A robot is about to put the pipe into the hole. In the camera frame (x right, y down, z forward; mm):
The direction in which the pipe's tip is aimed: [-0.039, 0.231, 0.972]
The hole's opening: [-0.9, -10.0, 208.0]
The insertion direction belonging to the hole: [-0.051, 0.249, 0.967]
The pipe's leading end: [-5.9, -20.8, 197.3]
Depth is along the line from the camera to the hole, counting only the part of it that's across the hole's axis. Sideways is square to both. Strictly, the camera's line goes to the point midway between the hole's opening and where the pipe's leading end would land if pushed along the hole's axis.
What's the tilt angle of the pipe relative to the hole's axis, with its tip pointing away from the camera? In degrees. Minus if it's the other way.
1
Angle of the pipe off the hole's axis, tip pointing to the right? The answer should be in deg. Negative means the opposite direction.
1
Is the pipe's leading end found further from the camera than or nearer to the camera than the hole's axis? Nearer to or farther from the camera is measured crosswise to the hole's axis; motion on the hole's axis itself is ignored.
further
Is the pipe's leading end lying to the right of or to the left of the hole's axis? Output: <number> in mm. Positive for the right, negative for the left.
-6
